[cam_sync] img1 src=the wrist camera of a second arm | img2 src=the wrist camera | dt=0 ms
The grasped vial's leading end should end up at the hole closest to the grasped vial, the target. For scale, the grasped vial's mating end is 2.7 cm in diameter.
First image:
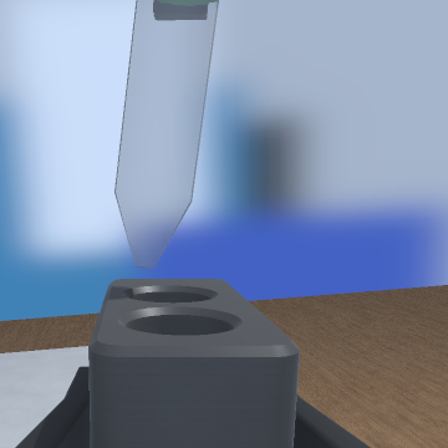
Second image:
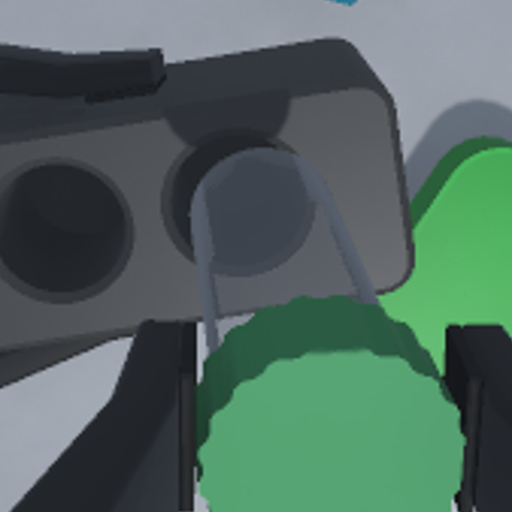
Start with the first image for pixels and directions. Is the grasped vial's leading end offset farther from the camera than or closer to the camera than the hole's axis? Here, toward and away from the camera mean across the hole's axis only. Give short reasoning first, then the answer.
The first image: tip at [144, 267], hole at [169, 293]
The second image: tip at [249, 171], hole at [238, 203]
Let g be the gap along the axis, d the offset away from the first image's camera, and s the offset to the right in the first image
s ≈ -9.0 mm
In the first image it looks 9.1 mm out along the axis: 0.98 g + 0.18 d = 9.1
In the second image it looks 2.5 mm across the axis (right is positive): 1.0 d + 0.09 s = 2.5
Solving: g = 8.7 mm, d = 3.3 mm
=> Farther

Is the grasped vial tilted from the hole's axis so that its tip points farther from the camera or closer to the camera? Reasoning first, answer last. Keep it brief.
If it were straight, the grasped vial would be seen about 83° from end-on
It's seen about 86° from end-on
Its tail end leans 86 - 83 = 3° farther from the camera, so its tip points closer to the camera
=> Closer

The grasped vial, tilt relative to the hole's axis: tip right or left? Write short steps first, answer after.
Tip at [144, 267]
50 mm back along its center line: [162, 120]
If it were straight, that would be at [144, 117]
The difference has a component of 17.7 px right
At about 2.99 px/mm, that's 17.7 / 2.99 = 5.9 mm
Its tail end leans asin(5.9 / 50) = 7° that way, so its tip points left
=> Left

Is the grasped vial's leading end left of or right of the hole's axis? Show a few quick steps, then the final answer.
Tip at [144, 267], hole at [169, 293]
Gap along the axis ≈ 8.7 mm
Pushed straight in, it lands at [144, 291]
Its miss has a component of 25.5 px left
Scale that way ≈ 2.84 px/mm
Offset = 25.5 / 2.84 = 9.0 mm
=> Left
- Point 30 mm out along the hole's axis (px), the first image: [171, 205]
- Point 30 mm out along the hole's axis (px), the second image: [239, 244]
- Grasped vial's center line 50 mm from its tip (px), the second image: [278, 272]
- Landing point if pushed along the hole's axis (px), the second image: [248, 161]
